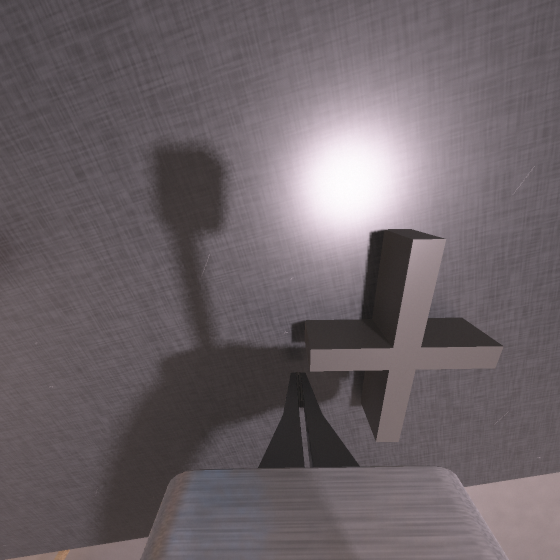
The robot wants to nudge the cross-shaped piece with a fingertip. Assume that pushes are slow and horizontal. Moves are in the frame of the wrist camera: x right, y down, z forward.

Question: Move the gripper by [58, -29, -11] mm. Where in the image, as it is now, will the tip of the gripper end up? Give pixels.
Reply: [388, 338]

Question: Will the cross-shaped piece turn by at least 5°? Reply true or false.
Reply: false
